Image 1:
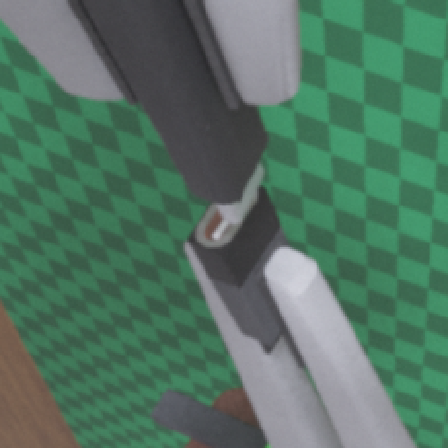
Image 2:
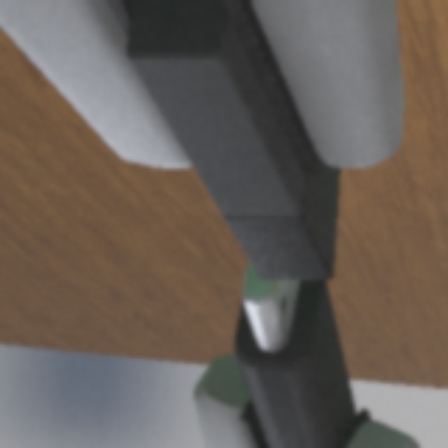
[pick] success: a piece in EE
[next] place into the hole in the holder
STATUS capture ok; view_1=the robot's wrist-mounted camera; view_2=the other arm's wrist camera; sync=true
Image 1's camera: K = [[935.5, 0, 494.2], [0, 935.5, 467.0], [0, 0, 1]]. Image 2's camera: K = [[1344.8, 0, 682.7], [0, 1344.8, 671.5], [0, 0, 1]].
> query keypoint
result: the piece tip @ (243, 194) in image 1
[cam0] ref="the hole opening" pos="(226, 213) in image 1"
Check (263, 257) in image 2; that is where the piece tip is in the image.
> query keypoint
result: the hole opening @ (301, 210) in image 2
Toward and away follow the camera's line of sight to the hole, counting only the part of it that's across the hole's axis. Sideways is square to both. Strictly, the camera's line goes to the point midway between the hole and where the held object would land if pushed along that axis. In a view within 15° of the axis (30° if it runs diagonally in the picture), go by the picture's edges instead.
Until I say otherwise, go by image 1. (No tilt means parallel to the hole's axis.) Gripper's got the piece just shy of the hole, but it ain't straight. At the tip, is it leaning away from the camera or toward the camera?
Away

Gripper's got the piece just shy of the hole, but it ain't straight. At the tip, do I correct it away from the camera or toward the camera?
Toward

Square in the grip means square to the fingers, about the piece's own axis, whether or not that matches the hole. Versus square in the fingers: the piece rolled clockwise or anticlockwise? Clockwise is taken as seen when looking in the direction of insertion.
Clockwise

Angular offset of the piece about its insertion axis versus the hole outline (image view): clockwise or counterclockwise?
counterclockwise

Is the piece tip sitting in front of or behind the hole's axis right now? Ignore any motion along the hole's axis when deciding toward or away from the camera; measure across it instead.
In front

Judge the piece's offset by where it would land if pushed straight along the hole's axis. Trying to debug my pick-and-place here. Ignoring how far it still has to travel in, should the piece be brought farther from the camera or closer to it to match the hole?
Farther

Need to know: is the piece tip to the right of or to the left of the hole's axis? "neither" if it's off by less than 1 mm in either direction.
Right
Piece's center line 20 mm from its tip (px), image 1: (196, 91)
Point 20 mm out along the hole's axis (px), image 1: (170, 100)
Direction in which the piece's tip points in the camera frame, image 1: [-0.03, 0.22, 0.97]
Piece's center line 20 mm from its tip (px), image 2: (303, 390)
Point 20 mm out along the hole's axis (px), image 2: (364, 338)
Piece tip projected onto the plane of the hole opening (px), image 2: (236, 210)
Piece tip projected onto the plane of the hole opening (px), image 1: (258, 226)
